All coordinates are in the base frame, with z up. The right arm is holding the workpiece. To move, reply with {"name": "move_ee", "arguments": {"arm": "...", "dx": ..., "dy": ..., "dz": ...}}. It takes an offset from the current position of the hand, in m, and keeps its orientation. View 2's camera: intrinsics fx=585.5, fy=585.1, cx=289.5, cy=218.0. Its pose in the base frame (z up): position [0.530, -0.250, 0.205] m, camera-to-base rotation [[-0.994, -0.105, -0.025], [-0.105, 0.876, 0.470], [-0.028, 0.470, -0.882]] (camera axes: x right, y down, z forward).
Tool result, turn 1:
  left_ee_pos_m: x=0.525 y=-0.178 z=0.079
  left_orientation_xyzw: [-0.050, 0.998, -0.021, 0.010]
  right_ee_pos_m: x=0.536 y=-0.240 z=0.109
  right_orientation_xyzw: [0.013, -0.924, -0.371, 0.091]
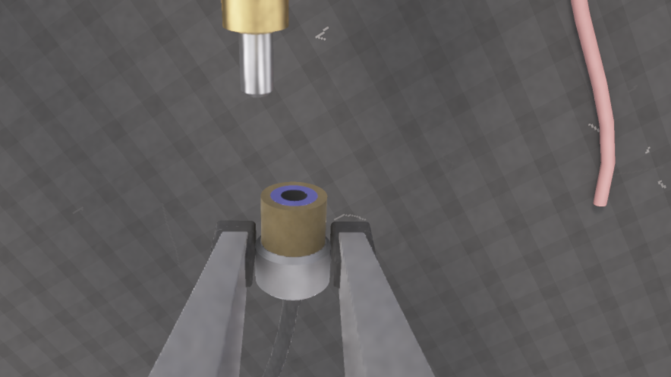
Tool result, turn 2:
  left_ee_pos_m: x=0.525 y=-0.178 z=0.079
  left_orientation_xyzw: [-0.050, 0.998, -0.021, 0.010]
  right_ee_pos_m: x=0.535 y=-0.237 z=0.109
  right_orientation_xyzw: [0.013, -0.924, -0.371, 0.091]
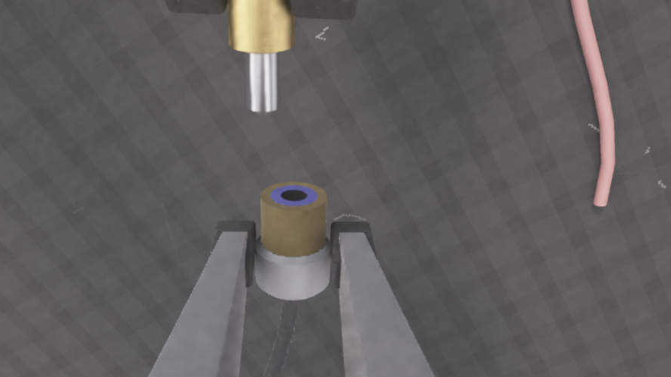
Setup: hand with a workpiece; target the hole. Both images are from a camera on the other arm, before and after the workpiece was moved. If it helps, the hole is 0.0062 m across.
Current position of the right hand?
x=0.535 y=-0.237 z=0.109
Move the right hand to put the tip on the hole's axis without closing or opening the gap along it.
{"name": "move_ee", "arguments": {"arm": "right", "dx": -0.005, "dy": 0.000, "dz": -0.027}}
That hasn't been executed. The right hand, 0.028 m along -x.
{"name": "move_ee", "arguments": {"arm": "right", "dx": -0.028, "dy": 0.000, "dz": 0.000}}
